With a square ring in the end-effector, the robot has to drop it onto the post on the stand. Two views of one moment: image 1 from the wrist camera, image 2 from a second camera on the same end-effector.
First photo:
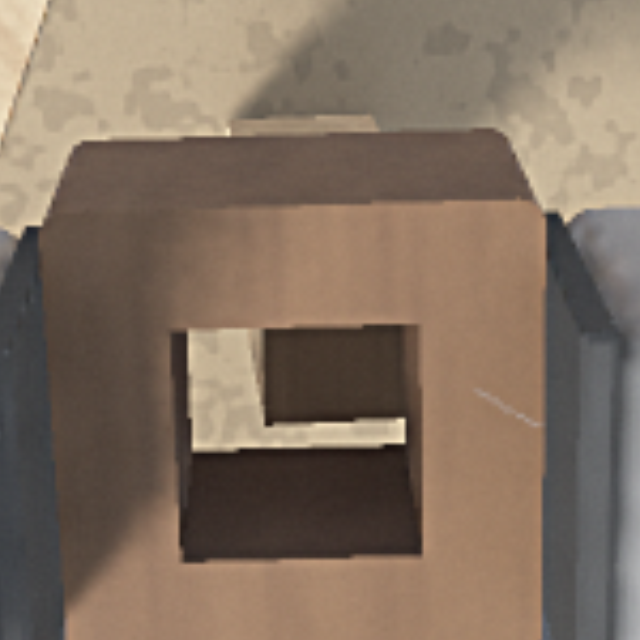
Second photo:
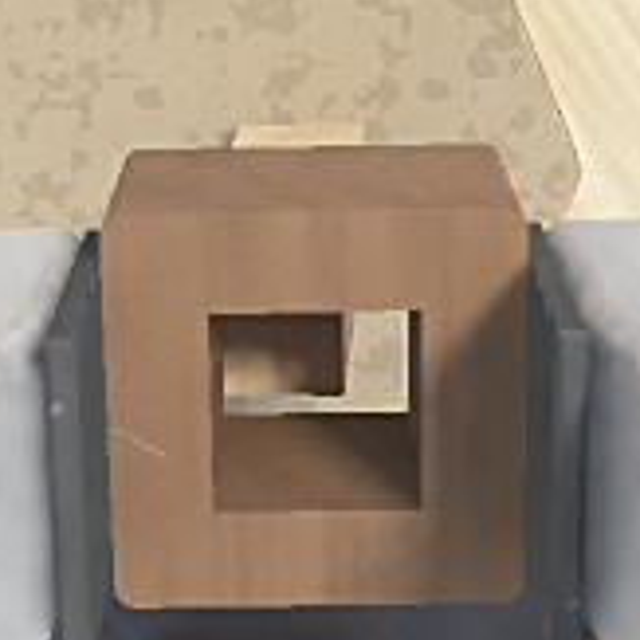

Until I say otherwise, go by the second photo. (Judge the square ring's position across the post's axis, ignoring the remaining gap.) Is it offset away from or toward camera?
Toward
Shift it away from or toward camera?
Away
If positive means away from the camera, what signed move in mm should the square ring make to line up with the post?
+1.0 mm
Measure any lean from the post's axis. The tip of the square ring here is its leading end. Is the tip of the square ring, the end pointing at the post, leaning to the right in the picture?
No
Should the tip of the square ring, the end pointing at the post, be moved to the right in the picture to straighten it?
Yes
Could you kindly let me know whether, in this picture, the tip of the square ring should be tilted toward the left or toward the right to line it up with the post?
The tip should be tilted toward the right.
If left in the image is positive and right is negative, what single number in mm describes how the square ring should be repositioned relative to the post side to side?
+3.7 mm
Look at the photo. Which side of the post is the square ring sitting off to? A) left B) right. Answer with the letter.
B
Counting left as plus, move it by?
3.7 mm
